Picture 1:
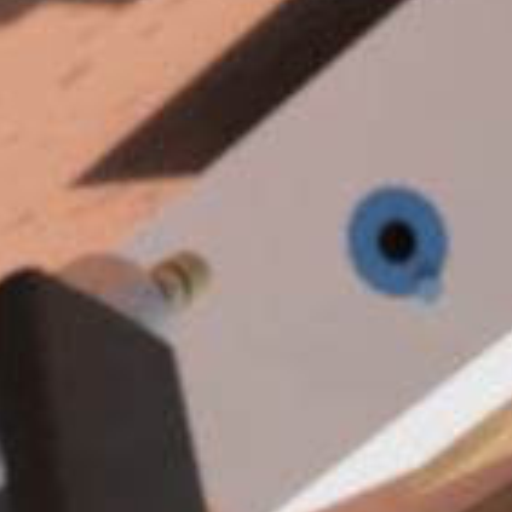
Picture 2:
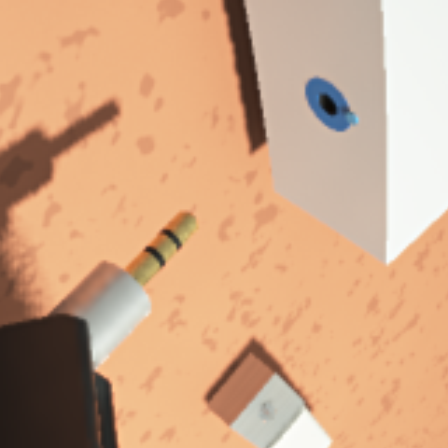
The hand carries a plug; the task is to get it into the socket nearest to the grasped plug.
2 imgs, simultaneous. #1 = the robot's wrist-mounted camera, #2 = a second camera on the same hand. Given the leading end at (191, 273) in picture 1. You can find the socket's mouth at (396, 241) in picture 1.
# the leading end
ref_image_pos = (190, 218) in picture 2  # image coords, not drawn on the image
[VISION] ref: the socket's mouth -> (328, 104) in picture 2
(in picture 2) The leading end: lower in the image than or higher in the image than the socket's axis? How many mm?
Lower, 0.9 mm

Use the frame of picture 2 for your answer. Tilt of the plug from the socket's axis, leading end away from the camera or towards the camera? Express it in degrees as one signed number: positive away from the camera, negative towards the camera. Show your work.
Leading end at (190, 218)
10 mm back along its center line: (144, 267)
If it were straight, that would be at (135, 260)
The difference has a component of 2.0 px towards the camera
At about 2.35 px/mm, that's 2.0 / 2.35 = 0.9 mm
Its rear end leans asin(0.9 / 10) = 5° that way, so its leading end points away from the camera
=> +5

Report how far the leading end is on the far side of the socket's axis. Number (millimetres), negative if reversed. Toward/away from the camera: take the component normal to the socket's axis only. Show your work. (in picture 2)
Picture 2: leading end at (190, 218), socket at (328, 104)
Picture 1: leading end at (191, 273), socket at (396, 241)
Let g be the gap along the axis, d the offset away from picture 2's camera, and s the offset downward in picture 2
s ≈ 0.9 mm
In picture 2 it looks 24.2 mm out along the axis: 0.83 g + 0.56 d = 24.2
In picture 1 it looks 14.6 mm out along the axis: 0.39 g + 0.89 d + 0.23 s = 14.6
Solving: g = 25.9 mm, d = 4.8 mm
=> +4.8

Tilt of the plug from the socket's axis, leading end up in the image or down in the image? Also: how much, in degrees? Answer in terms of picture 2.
Up, 8 degrees
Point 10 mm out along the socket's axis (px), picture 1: (346, 251)
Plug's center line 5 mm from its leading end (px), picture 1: (163, 290)
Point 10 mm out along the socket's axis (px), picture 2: (281, 140)
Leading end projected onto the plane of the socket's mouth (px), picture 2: (317, 120)
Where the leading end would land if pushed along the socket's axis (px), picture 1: (341, 247)
